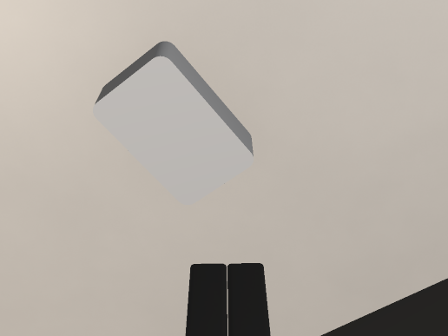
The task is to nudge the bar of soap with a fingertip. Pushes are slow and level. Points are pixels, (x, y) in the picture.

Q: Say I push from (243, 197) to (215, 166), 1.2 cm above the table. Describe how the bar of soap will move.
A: It slides along with almost no turn.
